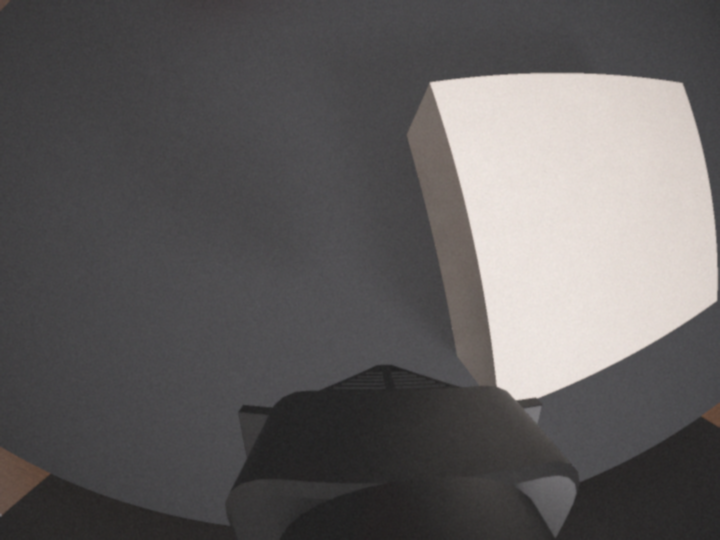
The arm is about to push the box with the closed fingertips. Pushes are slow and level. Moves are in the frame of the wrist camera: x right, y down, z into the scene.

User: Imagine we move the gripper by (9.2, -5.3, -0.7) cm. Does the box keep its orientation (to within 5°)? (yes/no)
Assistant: yes
